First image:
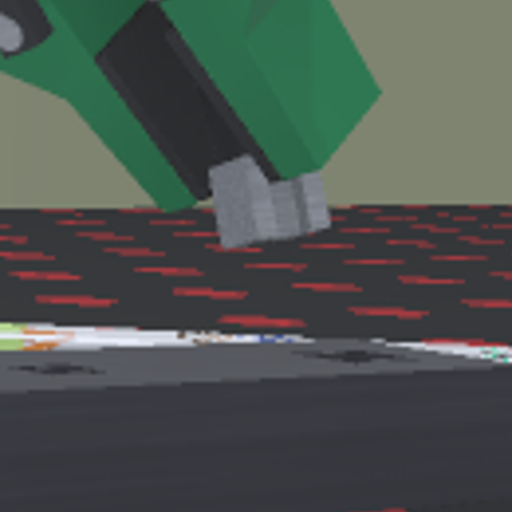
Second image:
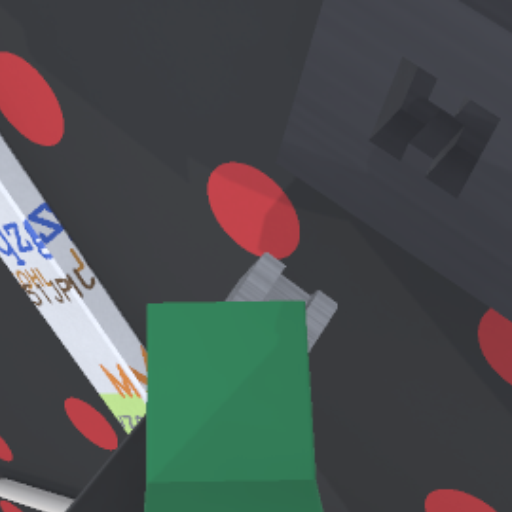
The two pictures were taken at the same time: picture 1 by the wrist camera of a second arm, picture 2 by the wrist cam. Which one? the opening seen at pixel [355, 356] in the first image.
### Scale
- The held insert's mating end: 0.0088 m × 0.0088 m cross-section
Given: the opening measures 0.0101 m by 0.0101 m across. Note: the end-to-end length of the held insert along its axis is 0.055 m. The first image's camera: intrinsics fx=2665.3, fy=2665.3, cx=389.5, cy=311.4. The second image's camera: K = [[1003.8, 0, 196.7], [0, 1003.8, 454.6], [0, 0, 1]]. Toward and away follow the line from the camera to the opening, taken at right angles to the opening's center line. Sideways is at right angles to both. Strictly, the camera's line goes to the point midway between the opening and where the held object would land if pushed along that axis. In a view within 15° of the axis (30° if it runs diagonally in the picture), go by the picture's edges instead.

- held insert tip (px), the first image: (276, 238)
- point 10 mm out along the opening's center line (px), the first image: (361, 259)
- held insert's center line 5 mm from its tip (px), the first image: (267, 193)
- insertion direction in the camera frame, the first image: [-0.06, 1.00, 0.08]
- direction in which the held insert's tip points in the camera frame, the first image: [0.19, 0.98, -0.02]
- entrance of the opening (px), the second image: (430, 130)
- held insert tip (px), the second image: (289, 289)
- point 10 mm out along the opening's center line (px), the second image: (372, 193)
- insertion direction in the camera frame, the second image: [0.60, -0.67, 0.43]
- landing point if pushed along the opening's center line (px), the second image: (347, 227)
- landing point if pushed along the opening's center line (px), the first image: (271, 338)

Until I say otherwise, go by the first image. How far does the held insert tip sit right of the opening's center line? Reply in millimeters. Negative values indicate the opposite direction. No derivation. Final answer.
-9.0

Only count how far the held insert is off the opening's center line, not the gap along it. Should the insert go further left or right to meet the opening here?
right

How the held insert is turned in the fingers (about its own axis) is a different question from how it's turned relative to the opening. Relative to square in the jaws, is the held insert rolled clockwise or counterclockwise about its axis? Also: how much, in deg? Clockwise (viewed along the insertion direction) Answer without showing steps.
15.5 degrees clockwise

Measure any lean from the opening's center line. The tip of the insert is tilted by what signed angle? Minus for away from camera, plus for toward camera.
+6.3°

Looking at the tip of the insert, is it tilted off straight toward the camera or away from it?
Toward

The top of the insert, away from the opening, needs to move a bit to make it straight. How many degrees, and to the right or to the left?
14.1° to the right

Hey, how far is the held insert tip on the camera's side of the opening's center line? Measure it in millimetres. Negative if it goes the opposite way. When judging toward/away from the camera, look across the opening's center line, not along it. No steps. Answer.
-14.5

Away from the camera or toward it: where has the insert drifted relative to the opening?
Away from it

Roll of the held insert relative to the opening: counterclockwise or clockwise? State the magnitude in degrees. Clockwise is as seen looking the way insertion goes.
15.5 degrees clockwise
